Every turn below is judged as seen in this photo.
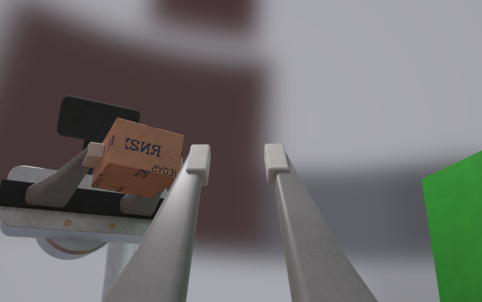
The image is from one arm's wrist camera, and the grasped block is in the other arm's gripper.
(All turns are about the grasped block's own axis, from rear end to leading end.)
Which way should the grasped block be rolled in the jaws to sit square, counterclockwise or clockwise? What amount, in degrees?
4° counterclockwise
